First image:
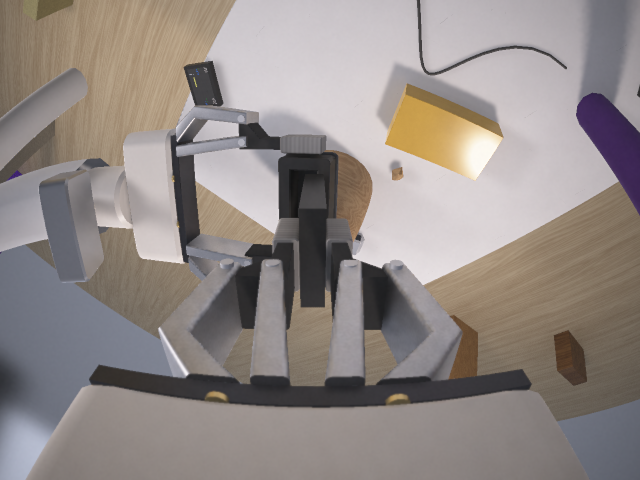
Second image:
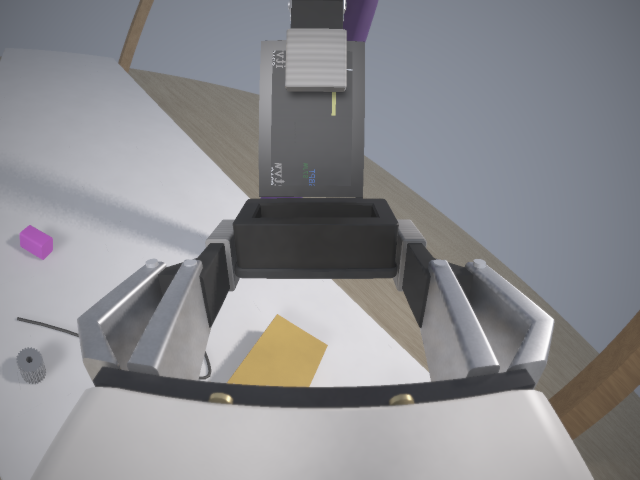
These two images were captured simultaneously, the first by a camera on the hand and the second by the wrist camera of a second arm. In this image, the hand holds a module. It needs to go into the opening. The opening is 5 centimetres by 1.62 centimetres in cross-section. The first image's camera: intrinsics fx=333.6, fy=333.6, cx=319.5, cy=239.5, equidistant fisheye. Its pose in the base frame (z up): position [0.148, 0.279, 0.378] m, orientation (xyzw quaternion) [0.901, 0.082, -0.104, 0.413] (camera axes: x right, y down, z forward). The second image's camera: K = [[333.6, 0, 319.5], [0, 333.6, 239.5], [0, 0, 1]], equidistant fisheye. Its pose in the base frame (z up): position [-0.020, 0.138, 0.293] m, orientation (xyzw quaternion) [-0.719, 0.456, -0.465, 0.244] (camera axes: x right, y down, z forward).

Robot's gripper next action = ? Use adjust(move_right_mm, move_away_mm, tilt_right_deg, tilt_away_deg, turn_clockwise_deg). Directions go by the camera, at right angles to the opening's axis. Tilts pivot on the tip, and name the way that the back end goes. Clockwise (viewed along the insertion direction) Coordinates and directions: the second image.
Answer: adjust(2.1, -7.8, -1, -12, 1)
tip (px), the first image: (314, 210)
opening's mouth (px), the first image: (303, 211)
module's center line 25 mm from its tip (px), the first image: (313, 224)
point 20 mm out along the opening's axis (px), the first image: (294, 221)
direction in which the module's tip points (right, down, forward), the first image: [-0.01, -0.38, 0.92]
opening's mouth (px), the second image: (315, 209)
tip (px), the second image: (311, 195)
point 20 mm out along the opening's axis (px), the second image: (315, 163)
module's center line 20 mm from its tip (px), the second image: (311, 150)
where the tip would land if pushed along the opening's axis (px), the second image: (311, 203)
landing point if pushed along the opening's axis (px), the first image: (315, 208)
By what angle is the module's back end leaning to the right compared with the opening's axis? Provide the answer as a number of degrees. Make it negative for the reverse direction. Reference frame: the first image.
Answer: +11.8
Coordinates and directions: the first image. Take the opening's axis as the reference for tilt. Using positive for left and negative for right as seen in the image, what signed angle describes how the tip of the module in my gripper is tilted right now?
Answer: 11.8°
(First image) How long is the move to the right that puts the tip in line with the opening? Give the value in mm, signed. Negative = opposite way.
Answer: -7.8
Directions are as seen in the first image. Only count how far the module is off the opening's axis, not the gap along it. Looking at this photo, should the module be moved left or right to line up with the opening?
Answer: It should be moved left.
